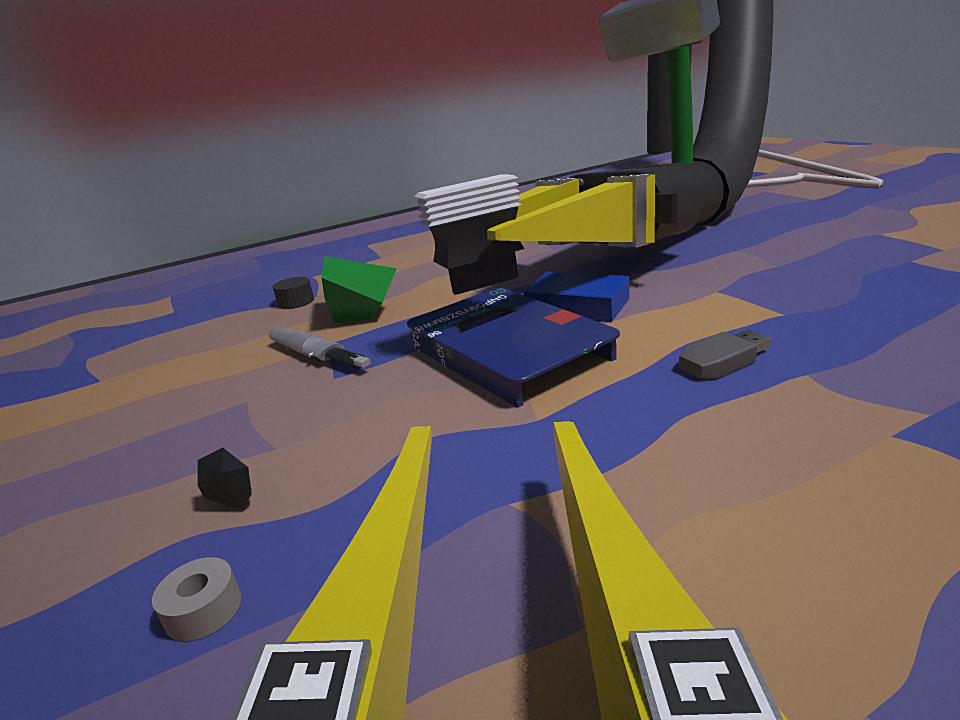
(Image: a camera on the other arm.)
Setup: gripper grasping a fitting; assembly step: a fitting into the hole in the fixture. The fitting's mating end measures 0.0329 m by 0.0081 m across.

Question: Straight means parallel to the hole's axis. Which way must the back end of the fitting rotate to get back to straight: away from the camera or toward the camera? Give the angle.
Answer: Toward the camera, 4°

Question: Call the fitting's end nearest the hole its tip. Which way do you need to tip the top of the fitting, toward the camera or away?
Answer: toward

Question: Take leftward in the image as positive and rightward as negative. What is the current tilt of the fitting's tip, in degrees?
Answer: -3°

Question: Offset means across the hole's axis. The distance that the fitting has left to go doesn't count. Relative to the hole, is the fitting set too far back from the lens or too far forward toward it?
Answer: Too far forward toward the lens, 2 mm.

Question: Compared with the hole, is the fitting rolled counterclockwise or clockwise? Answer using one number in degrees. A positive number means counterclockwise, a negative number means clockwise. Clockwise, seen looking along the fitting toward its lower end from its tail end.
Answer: -13

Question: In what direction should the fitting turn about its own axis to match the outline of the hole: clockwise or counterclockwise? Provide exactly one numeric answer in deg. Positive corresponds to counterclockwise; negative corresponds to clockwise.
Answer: 13
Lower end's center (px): [483, 284]
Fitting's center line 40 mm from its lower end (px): [468, 197]
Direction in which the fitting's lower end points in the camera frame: [0.17, 0.91, 0.38]
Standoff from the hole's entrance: 17 mm
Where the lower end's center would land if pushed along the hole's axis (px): [487, 319]
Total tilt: 5 degrees
